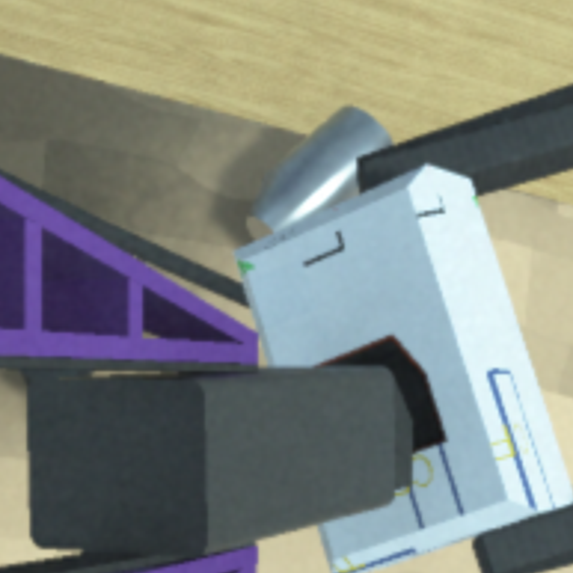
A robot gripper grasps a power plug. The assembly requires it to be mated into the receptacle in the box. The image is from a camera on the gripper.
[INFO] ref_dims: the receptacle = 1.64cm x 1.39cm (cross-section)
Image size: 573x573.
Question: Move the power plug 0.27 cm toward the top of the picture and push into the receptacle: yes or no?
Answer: No. Tilt the power plug's rear end 3° toward the top of the picture, pivoting on its tip. Roll it 20° anticlockwise, as seen from its rear end. Then make that move, and slide it straight in.
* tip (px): (354, 429)
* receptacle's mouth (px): (369, 406)
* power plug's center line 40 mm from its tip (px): (156, 460)
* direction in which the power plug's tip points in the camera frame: [0.37, -0.04, 0.93]
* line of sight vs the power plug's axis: 28°
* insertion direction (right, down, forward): [0.37, 0.00, 0.93]
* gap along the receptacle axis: 0.51 cm
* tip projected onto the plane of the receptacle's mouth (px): (373, 428)
